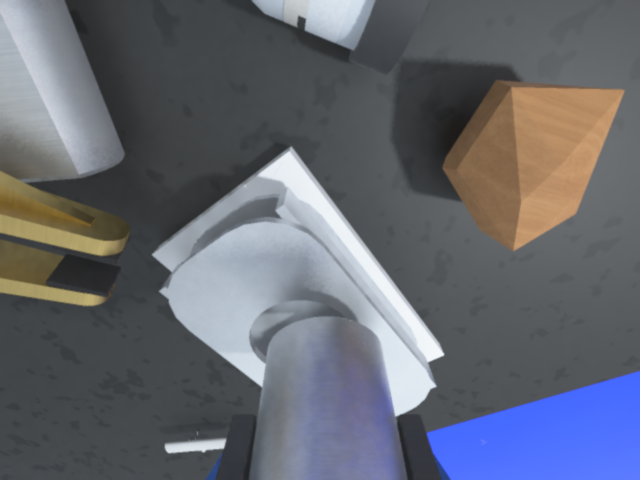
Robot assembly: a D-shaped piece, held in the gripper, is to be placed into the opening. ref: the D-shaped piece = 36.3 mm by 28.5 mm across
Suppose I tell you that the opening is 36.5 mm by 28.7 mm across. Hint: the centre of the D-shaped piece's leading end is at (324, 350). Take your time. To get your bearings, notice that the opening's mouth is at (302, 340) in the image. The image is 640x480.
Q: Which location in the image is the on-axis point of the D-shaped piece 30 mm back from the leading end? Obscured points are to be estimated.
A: (327, 459)
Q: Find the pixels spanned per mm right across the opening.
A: 2.9
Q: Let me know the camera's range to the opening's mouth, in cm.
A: 11.3 cm
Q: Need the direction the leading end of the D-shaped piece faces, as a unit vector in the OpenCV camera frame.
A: [-0.01, -0.59, 0.80]
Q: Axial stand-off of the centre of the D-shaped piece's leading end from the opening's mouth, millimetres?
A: 7.1 mm
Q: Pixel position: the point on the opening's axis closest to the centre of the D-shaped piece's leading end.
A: (301, 357)
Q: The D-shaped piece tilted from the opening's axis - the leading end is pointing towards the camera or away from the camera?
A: towards
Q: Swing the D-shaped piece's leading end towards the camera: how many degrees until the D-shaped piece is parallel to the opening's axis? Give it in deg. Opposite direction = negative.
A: -6.6
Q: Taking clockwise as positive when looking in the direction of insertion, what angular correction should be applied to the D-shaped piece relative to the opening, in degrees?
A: -35.7°
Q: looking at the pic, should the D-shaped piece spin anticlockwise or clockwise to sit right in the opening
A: anticlockwise
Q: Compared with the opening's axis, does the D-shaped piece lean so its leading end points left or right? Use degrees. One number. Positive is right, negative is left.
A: -0.4
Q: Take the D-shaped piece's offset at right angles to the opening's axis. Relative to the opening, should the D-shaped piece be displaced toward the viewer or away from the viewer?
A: Away from the viewer
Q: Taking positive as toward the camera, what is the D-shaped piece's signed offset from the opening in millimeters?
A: +3.4 mm
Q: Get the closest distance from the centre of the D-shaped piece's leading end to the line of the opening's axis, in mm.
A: 8.4 mm
